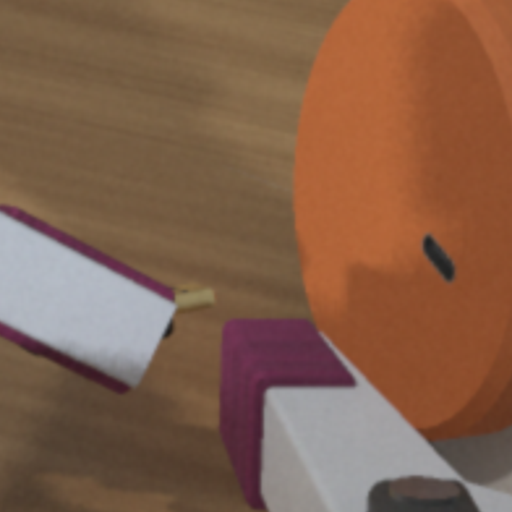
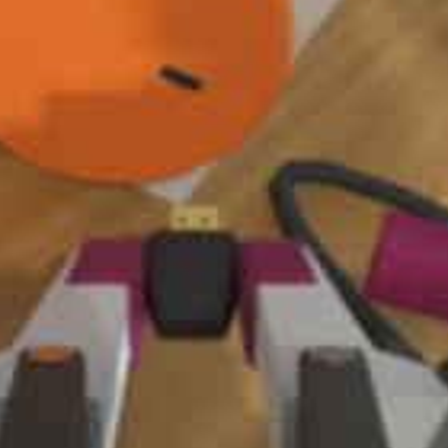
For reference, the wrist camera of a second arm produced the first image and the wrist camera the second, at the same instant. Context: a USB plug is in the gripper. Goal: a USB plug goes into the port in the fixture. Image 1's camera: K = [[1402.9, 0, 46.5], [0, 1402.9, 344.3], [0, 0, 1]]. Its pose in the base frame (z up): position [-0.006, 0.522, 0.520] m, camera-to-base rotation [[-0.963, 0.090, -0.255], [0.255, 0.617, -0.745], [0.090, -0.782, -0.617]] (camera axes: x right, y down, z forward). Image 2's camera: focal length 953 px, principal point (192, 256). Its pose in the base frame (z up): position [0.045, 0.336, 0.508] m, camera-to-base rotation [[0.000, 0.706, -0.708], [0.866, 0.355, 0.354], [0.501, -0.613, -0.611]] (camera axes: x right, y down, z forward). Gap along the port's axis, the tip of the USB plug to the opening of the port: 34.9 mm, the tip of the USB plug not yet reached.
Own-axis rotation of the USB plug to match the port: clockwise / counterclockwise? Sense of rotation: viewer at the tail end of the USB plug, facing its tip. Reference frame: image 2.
Clockwise
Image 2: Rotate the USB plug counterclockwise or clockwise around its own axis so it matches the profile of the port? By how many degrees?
Clockwise, 30.0 deg
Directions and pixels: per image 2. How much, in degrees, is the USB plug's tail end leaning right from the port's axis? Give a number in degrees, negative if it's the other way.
-0.2
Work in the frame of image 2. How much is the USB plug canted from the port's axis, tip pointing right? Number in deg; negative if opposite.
0.2
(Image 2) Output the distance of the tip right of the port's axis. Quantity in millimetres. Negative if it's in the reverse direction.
2.0
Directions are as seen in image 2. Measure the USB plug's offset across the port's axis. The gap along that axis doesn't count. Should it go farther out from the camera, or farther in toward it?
Farther in toward the camera, 1.9 mm.
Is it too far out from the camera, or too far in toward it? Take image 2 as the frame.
Too far out from the camera, 1.9 mm.
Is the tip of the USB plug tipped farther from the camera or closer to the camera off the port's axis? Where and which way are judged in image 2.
Closer
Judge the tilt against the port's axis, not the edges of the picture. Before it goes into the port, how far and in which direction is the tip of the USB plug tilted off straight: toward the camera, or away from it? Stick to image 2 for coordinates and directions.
6.4° toward the camera
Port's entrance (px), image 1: (438, 258)
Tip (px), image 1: (204, 294)
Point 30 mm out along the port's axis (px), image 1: (233, 275)
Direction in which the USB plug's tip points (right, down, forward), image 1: [0.95, -0.20, 0.23]
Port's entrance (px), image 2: (181, 78)
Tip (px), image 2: (192, 209)
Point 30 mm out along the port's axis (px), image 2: (180, 181)
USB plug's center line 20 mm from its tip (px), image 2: (191, 307)
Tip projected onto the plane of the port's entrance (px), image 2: (192, 87)
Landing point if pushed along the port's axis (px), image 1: (446, 273)
